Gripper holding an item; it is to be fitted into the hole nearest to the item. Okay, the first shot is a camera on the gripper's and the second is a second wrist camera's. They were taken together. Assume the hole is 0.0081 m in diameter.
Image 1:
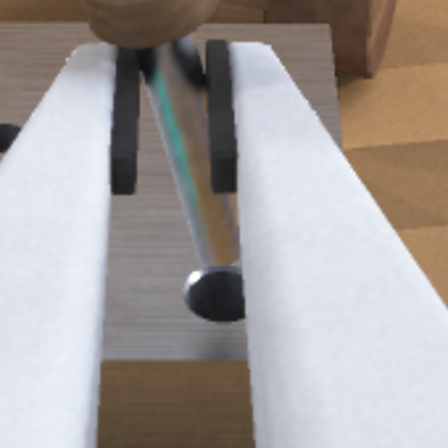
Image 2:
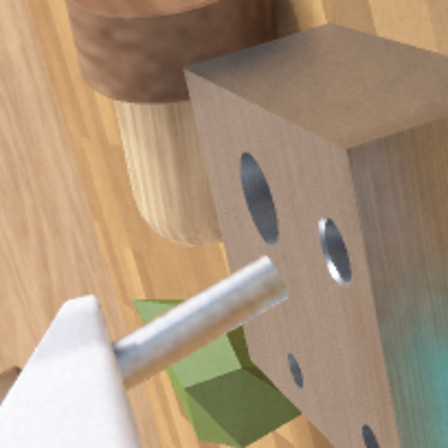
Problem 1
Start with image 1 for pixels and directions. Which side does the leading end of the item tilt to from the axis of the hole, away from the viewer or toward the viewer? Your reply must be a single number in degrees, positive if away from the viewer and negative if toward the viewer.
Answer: 1
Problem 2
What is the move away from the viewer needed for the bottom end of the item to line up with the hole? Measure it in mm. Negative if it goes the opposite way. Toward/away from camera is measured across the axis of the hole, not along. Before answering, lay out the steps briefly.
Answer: Image 1: leading end at (223, 246), hole at (223, 293)
Image 2: leading end at (275, 276), hole at (334, 251)
Let g be the gap along the axis, d the offset away from image 1's camera, and s the offset to the right in image 1
s ≈ -0.1 mm
In image 1 it looks 5.0 mm out along the axis: 0.71 g + 0.7 d = 5.0
In image 2 it looks 7.5 mm out along the axis: 0.95 g + 0.28 d - 0.12 s = 7.5
Solving: g = 8.2 mm, d = -1.2 mm
Answer: 1.2
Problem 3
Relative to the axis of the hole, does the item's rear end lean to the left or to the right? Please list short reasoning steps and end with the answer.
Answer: Leading end at (223, 246)
30 mm back along its center line: (159, 24)
If it were straight, that would be at (227, 17)
The difference has a component of 67.5 px to the left
At about 10.38 px/mm, that's 67.5 / 10.38 = 6.5 mm
Its rear end leans asin(6.5 / 30) = 13° that way, so its leading end points to the right
Answer: left
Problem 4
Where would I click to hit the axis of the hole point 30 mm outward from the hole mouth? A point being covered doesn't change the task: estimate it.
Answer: (226, 78)
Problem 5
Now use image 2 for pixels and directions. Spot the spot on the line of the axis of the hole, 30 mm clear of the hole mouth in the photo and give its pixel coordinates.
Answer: (100, 329)
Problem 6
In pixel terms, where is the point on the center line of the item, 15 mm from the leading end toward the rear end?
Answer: (167, 339)
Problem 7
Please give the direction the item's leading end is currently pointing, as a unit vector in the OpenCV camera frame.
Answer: [0.86, -0.51, 0.04]
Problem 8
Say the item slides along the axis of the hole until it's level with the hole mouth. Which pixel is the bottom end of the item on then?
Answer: (338, 255)
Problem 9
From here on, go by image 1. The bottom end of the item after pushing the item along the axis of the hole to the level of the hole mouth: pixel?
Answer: (222, 300)
